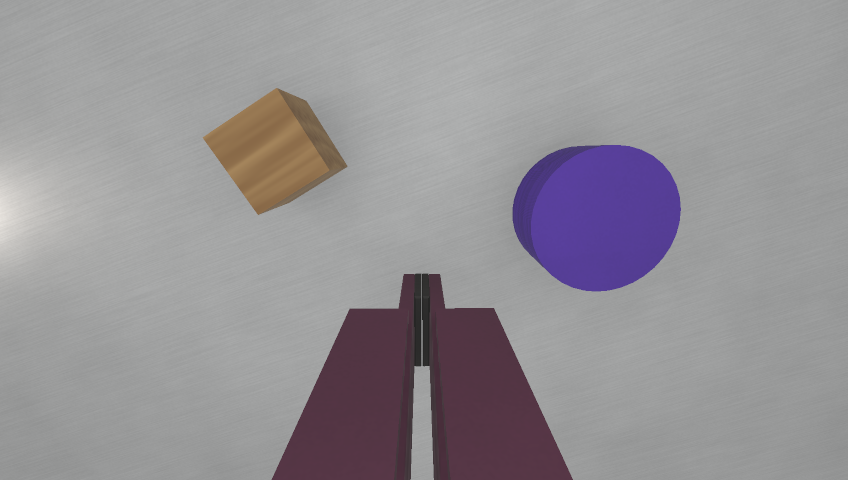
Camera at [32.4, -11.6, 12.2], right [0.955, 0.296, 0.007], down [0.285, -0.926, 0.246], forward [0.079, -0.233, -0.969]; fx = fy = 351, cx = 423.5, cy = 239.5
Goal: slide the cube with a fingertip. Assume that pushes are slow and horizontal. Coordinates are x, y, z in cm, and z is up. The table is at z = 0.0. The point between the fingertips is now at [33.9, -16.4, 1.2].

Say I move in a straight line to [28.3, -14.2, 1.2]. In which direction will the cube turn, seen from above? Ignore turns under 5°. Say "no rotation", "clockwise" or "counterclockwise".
clockwise

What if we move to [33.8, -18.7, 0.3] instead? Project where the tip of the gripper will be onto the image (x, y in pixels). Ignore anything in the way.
[402, 347]

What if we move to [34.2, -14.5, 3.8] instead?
[455, 285]
